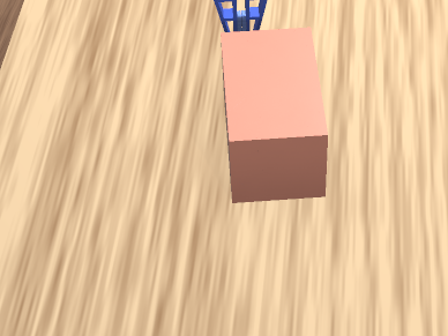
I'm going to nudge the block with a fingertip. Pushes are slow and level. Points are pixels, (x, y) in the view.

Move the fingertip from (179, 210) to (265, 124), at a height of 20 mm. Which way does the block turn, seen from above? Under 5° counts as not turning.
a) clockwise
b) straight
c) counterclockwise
c
